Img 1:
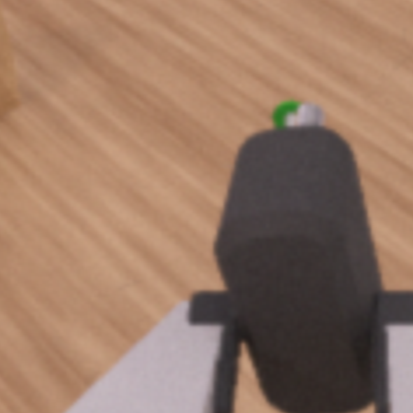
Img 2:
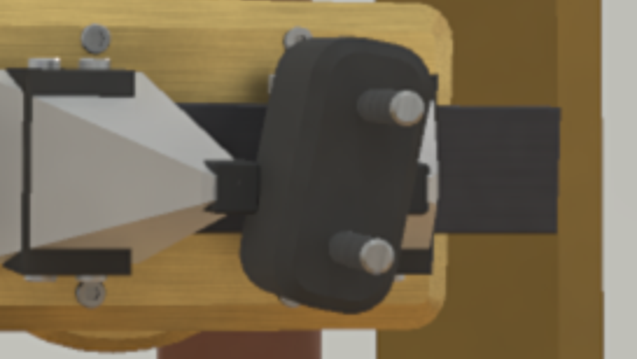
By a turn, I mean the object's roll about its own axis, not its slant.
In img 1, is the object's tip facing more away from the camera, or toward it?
away
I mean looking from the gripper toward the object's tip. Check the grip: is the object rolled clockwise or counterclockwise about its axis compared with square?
counterclockwise
